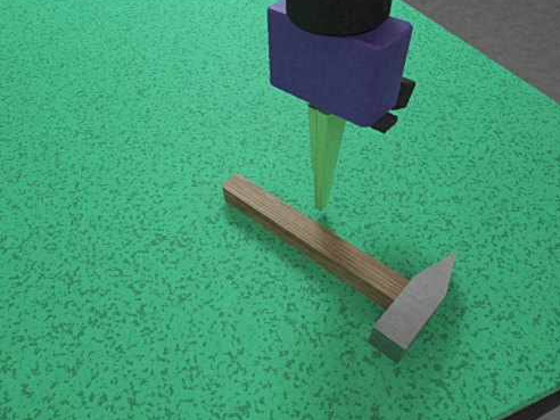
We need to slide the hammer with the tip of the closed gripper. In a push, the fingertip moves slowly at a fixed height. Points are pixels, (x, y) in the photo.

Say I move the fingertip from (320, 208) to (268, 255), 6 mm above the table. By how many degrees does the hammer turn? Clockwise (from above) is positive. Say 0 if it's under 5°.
-25
